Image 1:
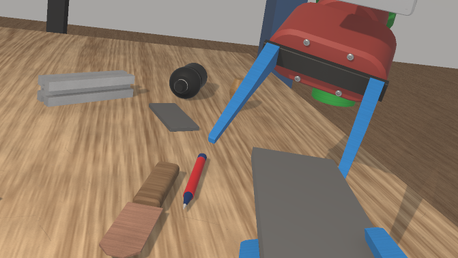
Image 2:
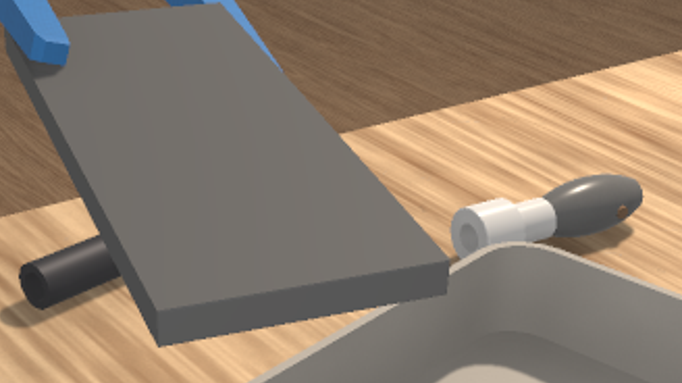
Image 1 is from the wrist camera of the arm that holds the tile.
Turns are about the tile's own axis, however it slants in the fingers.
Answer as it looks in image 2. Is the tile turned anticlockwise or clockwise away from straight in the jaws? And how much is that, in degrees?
Anticlockwise, 15 degrees
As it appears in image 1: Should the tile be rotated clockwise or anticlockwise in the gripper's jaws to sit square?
Anticlockwise
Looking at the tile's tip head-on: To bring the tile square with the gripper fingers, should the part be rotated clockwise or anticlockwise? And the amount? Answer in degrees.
Clockwise, 15 degrees
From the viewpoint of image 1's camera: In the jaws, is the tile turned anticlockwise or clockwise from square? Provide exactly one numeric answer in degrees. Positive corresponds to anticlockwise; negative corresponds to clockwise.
-15
